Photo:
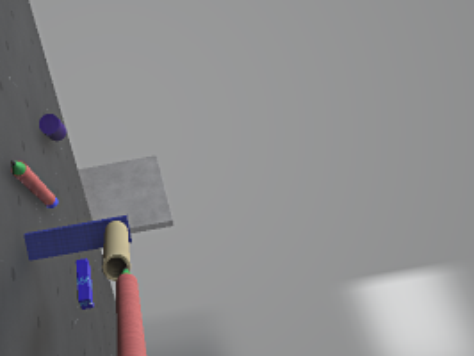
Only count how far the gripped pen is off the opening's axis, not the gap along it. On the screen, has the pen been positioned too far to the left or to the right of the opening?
It has been positioned too far to the right.
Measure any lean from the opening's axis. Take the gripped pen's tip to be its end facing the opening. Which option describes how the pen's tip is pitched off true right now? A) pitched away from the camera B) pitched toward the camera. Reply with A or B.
B
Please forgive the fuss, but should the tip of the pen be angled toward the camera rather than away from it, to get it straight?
No
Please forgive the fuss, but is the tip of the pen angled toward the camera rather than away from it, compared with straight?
Yes
